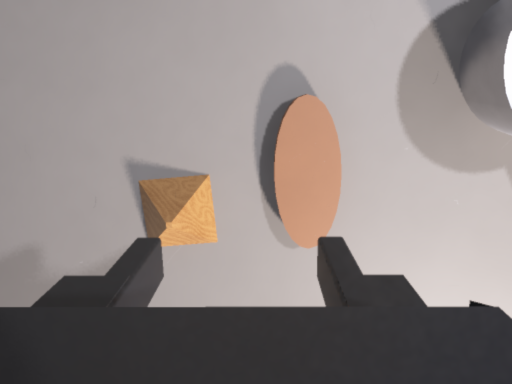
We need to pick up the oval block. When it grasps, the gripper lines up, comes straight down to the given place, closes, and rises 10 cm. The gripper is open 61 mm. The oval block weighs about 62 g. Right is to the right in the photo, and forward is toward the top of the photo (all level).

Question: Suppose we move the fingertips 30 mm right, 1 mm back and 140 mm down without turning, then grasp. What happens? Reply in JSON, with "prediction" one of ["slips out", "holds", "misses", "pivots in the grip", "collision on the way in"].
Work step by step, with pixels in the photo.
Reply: Open fingertips: (249, 183) and (332, 182)
Their height above the table: 11 mm
Way in: a finger hits the oval block at (341, 174).
Answer: {"prediction": "collision on the way in"}

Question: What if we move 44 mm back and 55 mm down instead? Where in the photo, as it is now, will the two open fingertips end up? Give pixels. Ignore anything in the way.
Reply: (192, 290) and (300, 289)

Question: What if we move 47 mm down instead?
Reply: (185, 220) and (304, 219)
